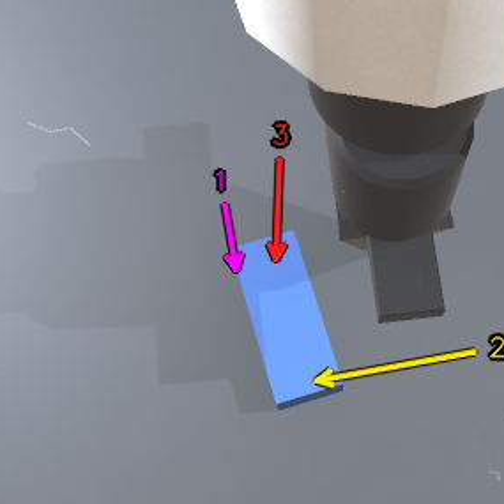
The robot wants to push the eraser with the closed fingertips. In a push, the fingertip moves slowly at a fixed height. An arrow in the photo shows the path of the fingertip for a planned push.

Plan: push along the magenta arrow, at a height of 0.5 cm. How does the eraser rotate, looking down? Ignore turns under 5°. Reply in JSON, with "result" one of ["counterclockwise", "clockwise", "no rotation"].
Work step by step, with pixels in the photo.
The push goes from (224, 204) to (236, 269).
In the photo, it goes mostly down.
The center of mass is at (286, 319).
The push's line passes left of the center of mass.
Pushing down, left of the center of mass, turns it counterclockwise.
Answer: {"result": "counterclockwise"}
